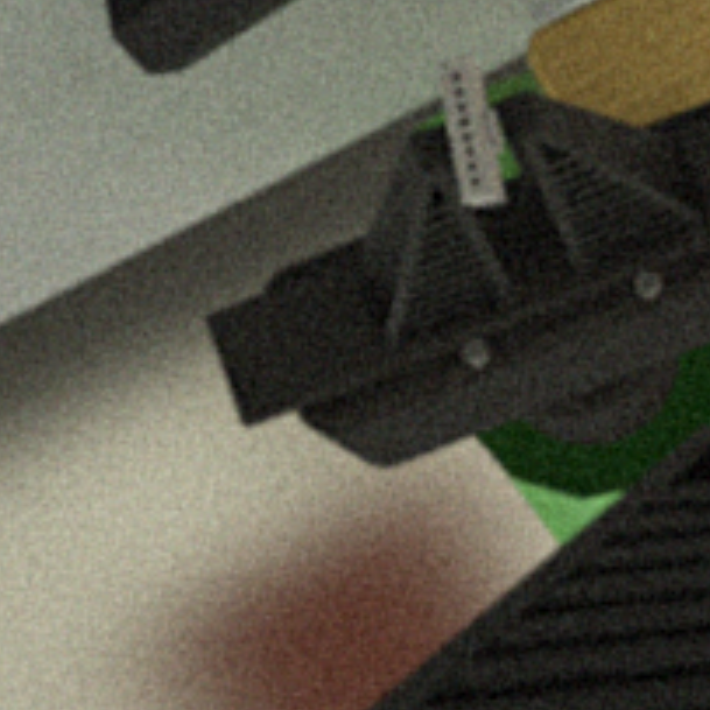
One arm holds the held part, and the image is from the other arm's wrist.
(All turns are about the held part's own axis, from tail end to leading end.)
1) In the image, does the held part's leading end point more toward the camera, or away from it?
toward
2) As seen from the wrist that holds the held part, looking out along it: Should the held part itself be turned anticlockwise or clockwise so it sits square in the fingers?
clockwise
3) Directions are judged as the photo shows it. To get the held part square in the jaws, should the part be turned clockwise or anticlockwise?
anticlockwise
